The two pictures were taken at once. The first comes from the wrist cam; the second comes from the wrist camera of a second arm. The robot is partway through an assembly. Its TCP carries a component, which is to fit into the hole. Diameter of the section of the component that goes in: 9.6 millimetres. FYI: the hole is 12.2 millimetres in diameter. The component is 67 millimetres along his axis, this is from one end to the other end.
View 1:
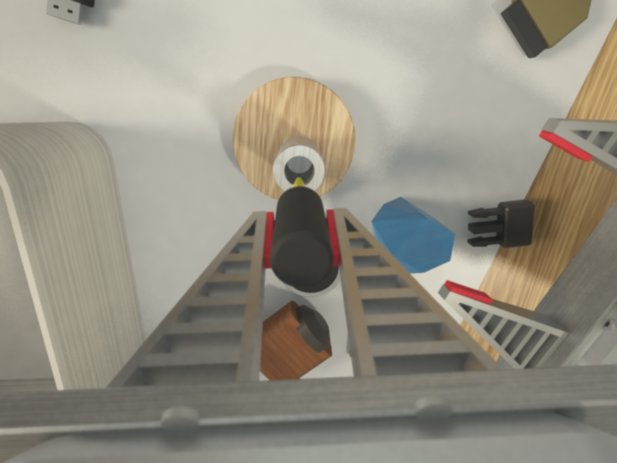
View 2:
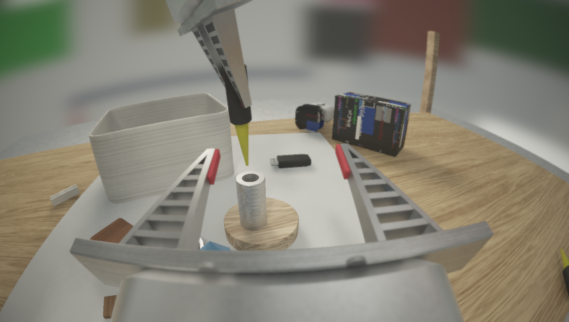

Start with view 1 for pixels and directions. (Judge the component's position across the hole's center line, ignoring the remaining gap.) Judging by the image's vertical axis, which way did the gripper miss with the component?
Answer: Down
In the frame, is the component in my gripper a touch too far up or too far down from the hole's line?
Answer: down
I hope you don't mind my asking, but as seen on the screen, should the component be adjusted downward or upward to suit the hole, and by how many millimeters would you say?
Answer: Upward, 1.6 mm
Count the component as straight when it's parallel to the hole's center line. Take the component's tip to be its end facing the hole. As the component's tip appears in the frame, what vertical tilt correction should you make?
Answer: Tip tilted down
